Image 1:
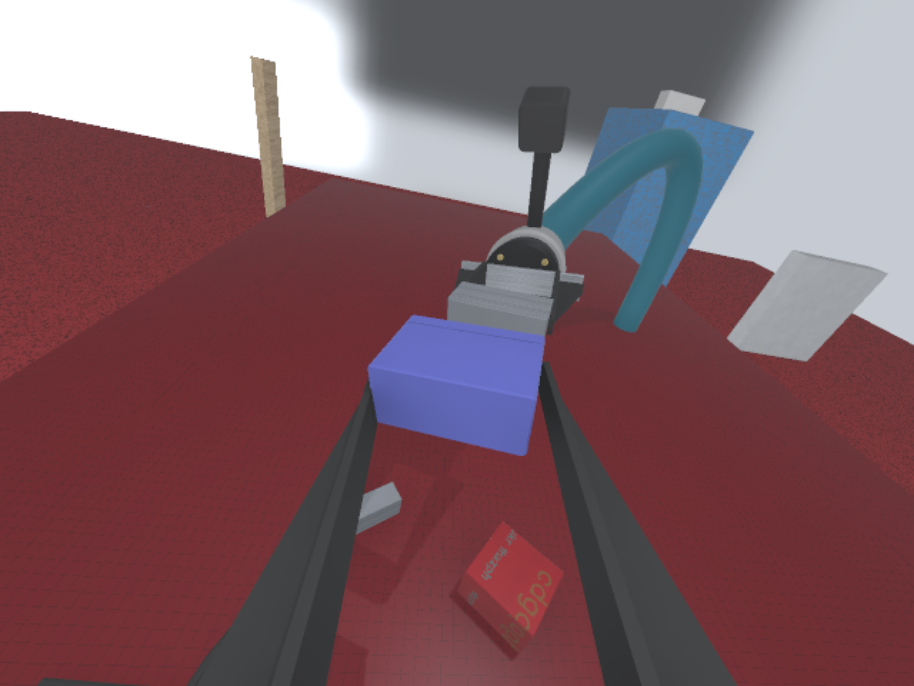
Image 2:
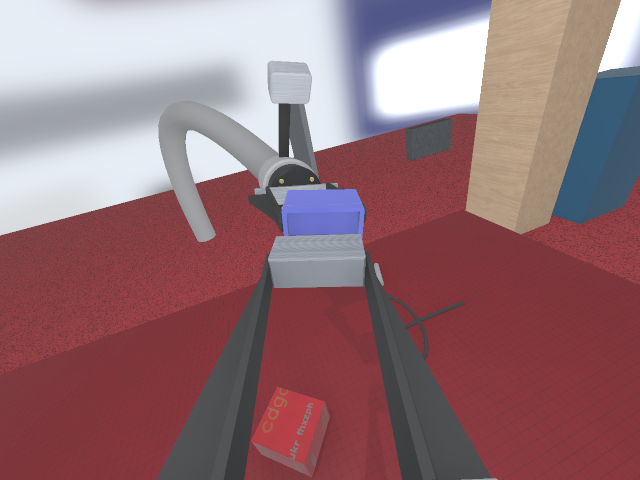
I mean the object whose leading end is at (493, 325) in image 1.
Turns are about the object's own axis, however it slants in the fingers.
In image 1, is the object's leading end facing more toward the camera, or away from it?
Toward
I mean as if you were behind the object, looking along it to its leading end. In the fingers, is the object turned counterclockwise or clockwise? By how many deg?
Counterclockwise, 2°
